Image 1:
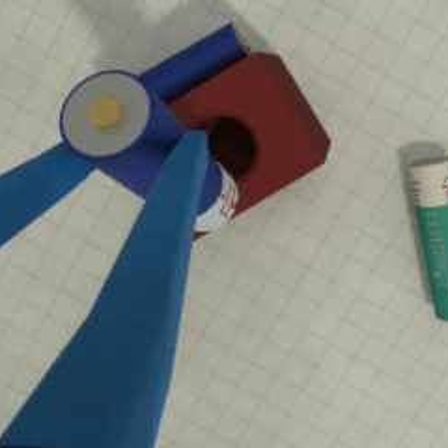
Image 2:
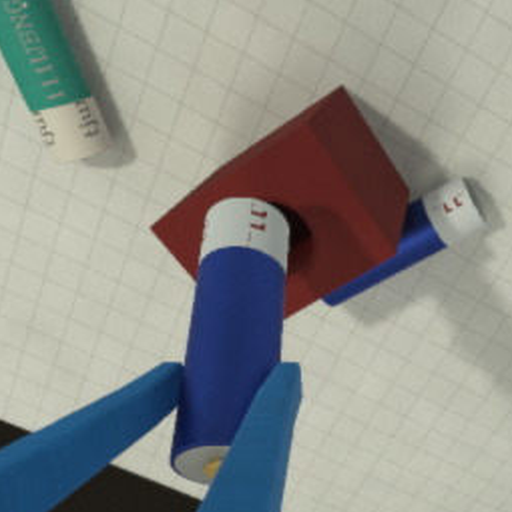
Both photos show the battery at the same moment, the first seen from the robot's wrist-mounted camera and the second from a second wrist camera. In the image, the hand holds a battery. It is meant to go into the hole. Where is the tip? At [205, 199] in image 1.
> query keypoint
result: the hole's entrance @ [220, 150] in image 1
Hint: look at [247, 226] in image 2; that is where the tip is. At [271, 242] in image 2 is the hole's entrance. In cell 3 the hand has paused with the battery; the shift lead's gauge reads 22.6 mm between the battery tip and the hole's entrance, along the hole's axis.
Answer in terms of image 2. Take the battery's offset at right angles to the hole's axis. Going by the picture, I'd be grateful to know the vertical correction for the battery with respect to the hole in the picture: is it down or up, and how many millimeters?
Down, 12.5 mm
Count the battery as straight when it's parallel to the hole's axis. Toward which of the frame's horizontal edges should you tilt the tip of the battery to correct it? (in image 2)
Toward the bottom edge
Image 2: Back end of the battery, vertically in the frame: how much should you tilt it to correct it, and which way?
26°, up
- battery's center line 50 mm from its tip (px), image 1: [142, 145]
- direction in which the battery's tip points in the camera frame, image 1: [0.09, 0.33, 0.94]
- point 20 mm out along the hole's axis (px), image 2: [255, 267]
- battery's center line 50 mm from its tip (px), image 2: [231, 386]
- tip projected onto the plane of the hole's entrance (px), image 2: [268, 201]
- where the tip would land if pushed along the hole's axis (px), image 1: [219, 186]
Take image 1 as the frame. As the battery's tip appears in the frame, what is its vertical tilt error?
Tip tilted down
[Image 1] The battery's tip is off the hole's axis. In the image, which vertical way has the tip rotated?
Down
